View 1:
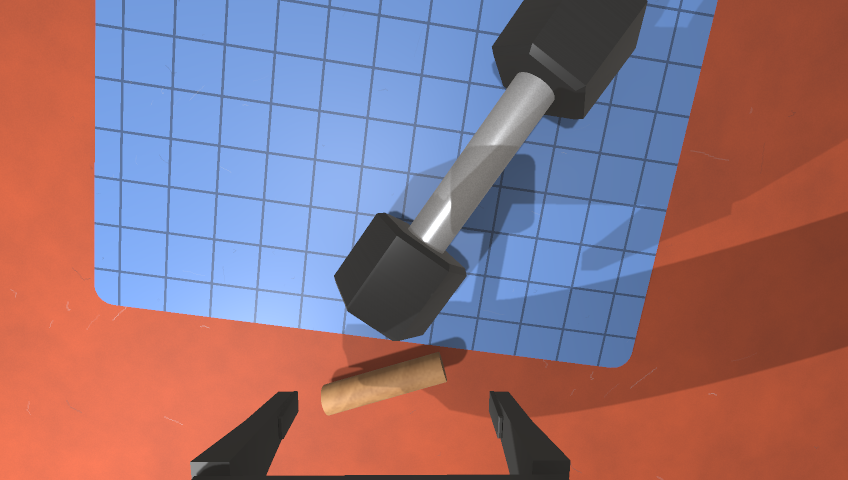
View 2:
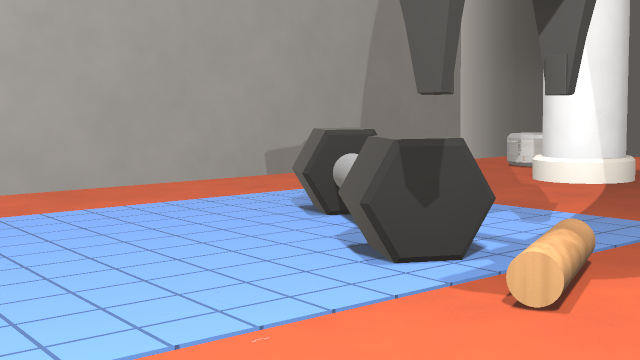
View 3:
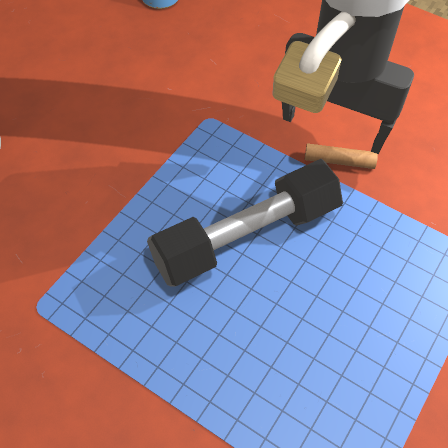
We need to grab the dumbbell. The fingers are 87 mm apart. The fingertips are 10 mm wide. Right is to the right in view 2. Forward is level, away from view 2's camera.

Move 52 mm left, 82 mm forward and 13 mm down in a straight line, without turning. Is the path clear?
Yes.
